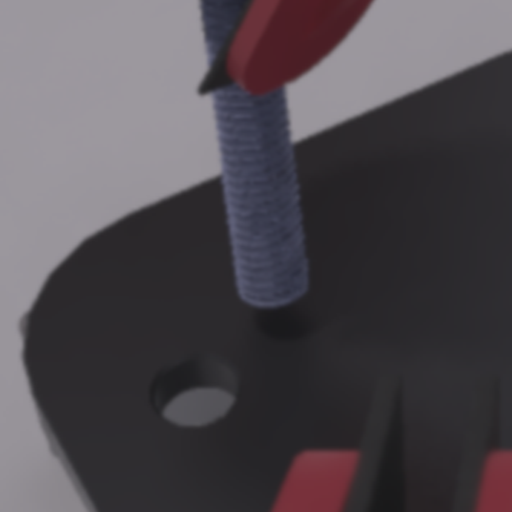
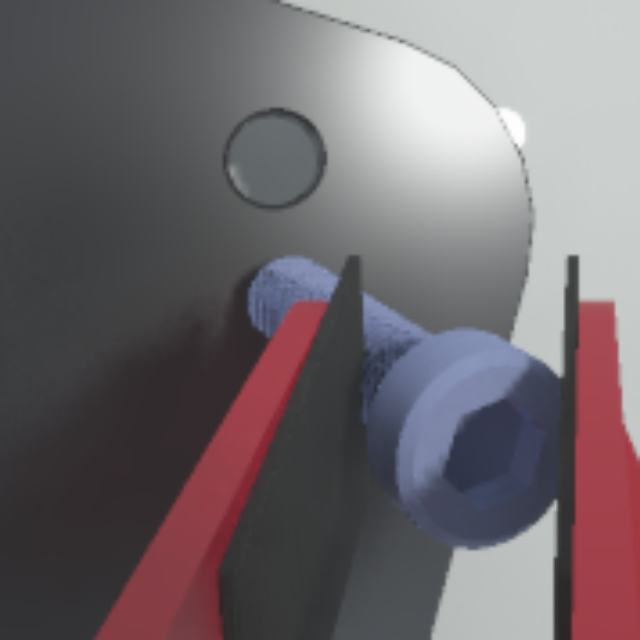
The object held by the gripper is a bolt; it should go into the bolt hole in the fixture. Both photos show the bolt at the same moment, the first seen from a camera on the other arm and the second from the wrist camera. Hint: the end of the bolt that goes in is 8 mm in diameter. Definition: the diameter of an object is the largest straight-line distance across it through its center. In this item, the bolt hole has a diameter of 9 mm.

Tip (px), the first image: (273, 287)
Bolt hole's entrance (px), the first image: (195, 388)
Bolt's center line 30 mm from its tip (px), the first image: (244, 53)
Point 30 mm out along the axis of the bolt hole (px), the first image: (161, 202)
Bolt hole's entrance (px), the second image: (275, 158)
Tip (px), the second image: (288, 296)
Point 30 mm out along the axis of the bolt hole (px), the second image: (304, 142)
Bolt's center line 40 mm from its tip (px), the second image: (453, 421)
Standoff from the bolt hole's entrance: 4.4 mm
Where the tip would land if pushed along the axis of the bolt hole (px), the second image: (284, 294)
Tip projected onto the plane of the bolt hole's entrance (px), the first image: (277, 312)
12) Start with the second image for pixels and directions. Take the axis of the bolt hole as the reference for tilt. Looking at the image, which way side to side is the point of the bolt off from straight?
Left
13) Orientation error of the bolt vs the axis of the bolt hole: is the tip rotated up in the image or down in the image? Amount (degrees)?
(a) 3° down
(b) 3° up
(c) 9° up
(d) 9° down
c
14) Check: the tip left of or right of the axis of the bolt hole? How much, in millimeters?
Right, 1.4 mm
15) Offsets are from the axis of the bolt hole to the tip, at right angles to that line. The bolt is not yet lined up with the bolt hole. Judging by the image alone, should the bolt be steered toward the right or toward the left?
Toward the left
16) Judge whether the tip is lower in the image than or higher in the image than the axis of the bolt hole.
Lower
